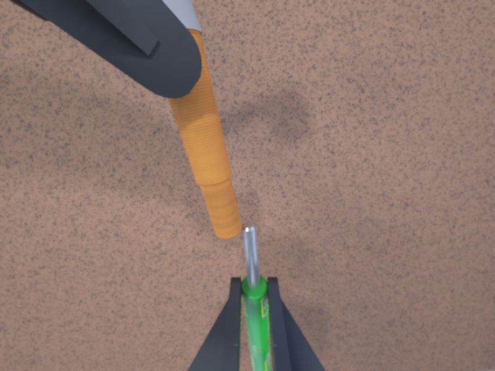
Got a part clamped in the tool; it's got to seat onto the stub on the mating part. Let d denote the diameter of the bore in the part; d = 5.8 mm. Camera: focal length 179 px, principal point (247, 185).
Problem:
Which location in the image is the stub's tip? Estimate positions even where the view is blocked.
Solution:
(248, 224)
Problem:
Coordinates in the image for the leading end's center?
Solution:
(228, 229)
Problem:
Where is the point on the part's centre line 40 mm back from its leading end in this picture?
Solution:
(194, 108)
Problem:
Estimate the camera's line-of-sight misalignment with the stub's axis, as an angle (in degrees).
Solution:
49.7°
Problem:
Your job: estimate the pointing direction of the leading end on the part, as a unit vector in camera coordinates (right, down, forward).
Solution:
[0.16, 0.87, 0.47]
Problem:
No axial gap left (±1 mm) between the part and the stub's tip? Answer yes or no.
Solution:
Yes
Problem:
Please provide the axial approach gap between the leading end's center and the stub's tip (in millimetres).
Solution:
0 mm
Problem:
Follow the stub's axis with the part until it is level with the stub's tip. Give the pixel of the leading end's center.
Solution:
(228, 230)
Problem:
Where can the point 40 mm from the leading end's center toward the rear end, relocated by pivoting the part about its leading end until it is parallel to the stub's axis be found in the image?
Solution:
(209, 106)
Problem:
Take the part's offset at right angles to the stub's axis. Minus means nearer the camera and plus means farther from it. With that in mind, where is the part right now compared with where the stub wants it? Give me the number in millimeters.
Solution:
-2 mm
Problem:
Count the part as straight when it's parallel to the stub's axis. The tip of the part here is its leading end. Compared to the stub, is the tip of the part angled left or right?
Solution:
Right.
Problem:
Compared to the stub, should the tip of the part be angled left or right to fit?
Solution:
Left.
